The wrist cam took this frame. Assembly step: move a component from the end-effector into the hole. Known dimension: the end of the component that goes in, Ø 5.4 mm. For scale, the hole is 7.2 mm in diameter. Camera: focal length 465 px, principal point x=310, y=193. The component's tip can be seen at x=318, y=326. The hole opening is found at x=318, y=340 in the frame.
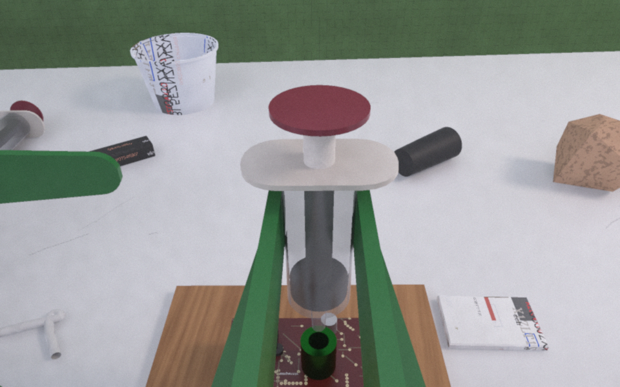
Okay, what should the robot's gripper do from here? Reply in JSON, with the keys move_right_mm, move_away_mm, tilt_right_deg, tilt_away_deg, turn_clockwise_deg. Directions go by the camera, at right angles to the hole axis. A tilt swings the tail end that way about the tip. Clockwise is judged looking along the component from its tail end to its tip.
{"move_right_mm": 0.0, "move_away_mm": 0.0, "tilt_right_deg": 0, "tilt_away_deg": 0, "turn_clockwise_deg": 0}
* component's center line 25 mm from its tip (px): x=318, y=273
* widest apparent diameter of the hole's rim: 21 px
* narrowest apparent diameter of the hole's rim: 18 px
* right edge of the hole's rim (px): x=329, y=340
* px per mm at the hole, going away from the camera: 2.5
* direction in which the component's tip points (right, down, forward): [0.01, 0.80, 0.59]
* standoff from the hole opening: 7.9 mm
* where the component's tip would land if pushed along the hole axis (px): x=318, y=340
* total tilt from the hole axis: 0 degrees
